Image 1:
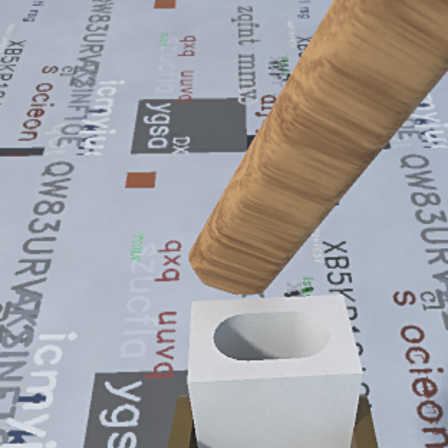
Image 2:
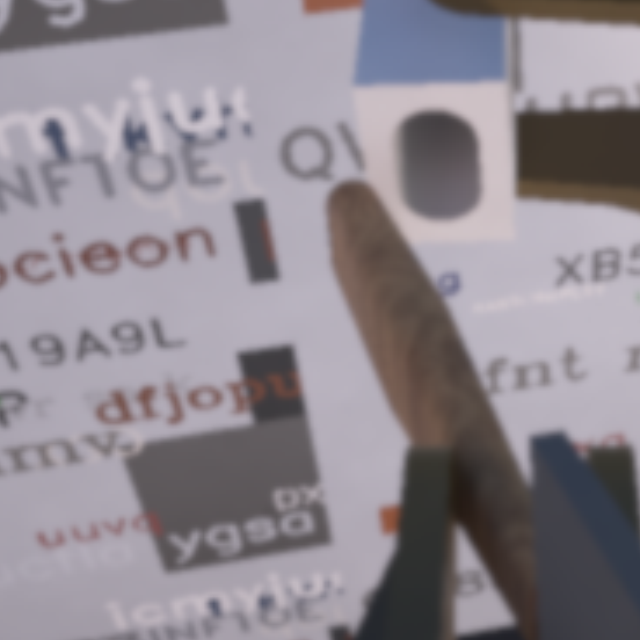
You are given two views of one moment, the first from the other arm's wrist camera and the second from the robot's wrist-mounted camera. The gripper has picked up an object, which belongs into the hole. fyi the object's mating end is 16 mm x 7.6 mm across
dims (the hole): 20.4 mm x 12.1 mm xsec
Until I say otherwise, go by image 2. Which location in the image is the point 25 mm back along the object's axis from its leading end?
[378, 278]
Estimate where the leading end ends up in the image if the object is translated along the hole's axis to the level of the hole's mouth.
[353, 215]
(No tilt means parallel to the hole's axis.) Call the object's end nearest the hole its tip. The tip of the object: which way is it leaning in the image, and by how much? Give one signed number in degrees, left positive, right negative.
11°
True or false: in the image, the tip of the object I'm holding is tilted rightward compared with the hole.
False
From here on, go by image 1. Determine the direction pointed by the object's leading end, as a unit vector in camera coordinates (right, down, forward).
[-0.45, 0.45, 0.77]
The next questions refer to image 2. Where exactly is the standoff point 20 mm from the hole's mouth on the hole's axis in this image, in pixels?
[432, 268]
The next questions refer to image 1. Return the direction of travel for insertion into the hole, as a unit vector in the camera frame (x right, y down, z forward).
[0.00, 0.71, 0.70]
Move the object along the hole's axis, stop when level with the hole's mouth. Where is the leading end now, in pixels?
[222, 290]
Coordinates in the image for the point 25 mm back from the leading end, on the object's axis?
[283, 192]
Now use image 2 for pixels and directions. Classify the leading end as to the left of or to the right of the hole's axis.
Left
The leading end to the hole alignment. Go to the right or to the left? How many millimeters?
11.4 mm right
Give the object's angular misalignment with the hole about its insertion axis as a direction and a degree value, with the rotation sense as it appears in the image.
clockwise 3 deg
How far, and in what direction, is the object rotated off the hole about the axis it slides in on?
3 degrees clockwise
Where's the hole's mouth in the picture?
[437, 167]
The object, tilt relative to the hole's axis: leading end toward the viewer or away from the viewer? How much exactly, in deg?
29° away
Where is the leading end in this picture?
[351, 226]
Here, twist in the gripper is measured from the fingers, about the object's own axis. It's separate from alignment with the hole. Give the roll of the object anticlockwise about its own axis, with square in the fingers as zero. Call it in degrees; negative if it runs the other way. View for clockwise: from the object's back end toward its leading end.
3
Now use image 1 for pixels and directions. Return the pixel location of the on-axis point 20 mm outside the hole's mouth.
[271, 238]
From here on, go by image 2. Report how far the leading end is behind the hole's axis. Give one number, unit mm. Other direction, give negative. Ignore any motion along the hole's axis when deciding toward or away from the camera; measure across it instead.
10.6
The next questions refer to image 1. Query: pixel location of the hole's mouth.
[271, 334]
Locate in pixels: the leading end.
[221, 280]
